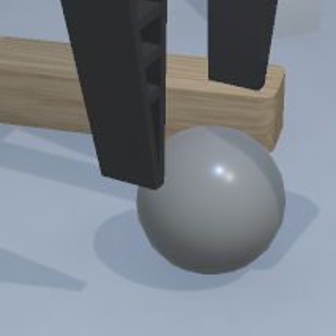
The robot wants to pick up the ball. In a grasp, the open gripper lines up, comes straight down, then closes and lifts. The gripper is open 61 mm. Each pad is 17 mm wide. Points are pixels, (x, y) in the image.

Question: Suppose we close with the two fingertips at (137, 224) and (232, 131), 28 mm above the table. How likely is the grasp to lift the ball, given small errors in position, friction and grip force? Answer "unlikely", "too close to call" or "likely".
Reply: too close to call
